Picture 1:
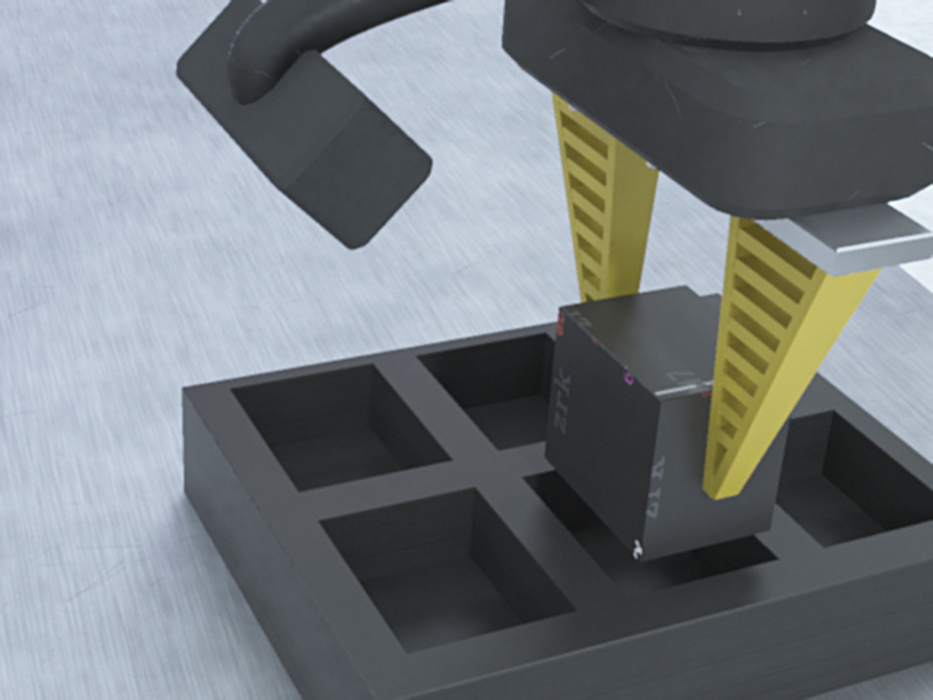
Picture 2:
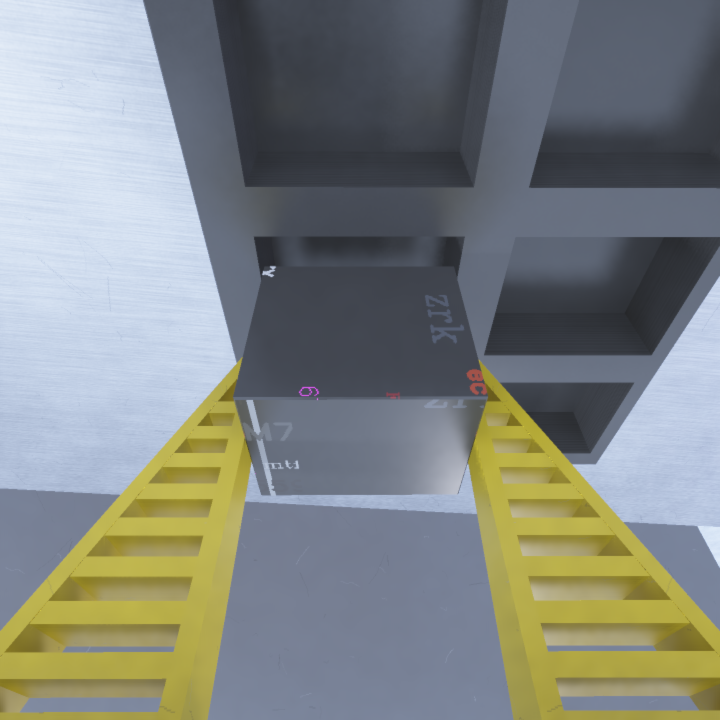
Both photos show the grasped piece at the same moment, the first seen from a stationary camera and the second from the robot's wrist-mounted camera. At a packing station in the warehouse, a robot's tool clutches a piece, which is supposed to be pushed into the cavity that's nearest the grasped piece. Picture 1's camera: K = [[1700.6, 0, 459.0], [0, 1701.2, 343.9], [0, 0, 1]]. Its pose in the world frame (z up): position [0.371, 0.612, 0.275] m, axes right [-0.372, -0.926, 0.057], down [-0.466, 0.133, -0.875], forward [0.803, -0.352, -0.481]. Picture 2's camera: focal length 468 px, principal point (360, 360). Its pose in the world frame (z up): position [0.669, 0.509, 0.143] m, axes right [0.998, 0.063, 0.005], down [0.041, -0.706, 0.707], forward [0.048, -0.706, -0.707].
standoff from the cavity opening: 6.6 mm
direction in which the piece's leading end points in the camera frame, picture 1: [-0.06, 0.88, 0.48]

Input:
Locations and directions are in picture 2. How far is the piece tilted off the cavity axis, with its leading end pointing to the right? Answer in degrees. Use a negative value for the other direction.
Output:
0
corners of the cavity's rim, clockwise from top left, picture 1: (521, 476), (663, 446), (779, 559), (627, 598)
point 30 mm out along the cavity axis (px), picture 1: (660, 414)
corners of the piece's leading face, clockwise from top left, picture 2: (264, 265), (453, 265), (436, 365), (281, 366)
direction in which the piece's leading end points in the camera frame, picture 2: [-0.01, -0.71, 0.71]
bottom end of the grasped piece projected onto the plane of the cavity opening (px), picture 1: (651, 515)
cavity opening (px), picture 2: (359, 302)
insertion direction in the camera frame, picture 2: [-0.01, -0.71, 0.71]

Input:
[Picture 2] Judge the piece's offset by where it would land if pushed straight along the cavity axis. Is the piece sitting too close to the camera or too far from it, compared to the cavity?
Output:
Too far

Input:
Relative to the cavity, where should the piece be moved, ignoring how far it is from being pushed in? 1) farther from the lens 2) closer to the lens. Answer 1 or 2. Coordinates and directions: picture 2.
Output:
2
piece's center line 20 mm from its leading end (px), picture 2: (359, 372)
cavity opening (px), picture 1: (646, 516)
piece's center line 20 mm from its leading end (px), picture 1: (663, 425)
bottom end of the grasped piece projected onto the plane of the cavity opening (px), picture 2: (359, 306)
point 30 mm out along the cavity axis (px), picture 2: (359, 378)
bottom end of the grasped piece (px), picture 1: (654, 494)
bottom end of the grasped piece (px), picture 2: (359, 320)

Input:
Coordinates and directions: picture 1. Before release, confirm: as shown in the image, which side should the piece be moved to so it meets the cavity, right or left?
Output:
Left
